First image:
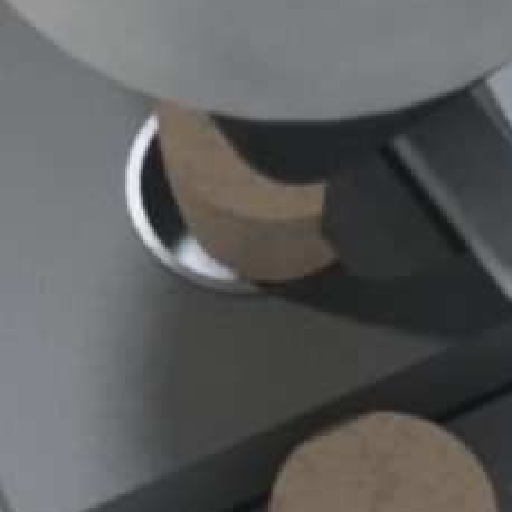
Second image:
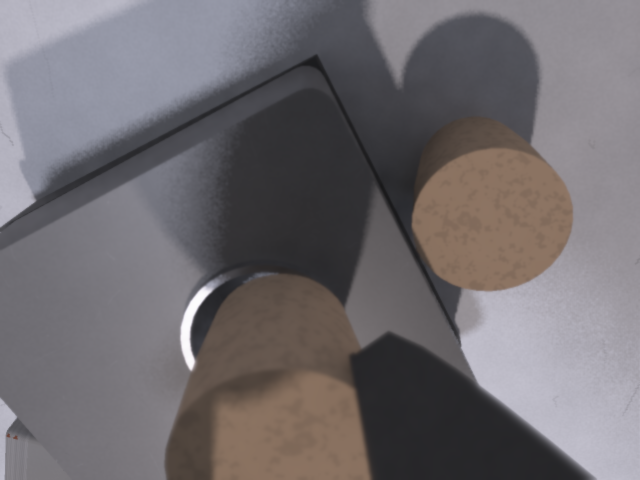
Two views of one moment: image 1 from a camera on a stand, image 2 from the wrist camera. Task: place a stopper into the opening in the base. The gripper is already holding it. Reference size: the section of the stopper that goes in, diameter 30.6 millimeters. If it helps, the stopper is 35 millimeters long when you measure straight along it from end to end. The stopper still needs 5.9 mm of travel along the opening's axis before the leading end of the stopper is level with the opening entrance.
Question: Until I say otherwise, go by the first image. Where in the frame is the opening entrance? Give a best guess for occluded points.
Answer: (242, 181)

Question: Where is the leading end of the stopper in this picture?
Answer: (272, 193)

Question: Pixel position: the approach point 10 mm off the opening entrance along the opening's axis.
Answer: (243, 157)

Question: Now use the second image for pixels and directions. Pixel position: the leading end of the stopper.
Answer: (281, 335)

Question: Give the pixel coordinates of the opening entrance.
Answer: (264, 340)

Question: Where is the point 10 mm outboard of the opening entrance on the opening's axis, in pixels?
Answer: (262, 367)

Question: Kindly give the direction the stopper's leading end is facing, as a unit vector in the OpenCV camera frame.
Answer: [-0.06, -0.37, 0.93]

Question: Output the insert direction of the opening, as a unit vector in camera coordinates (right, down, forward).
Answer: [-0.04, -0.36, 0.93]

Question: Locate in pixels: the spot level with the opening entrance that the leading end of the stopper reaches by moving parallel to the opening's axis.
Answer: (282, 320)

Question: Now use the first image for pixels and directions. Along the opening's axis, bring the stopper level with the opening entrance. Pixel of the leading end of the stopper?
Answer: (271, 206)

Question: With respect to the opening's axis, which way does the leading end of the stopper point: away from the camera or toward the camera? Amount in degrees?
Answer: 1 degree away

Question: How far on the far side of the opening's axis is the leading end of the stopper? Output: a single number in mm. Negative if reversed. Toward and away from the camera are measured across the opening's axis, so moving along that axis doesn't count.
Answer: -3.7

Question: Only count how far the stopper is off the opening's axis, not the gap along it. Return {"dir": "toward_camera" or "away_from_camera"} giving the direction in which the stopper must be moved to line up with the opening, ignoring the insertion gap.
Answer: {"dir": "away_from_camera"}

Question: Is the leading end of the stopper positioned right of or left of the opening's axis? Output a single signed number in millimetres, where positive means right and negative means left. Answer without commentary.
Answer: 4.5

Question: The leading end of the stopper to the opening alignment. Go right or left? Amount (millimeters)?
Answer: 4.5 mm left
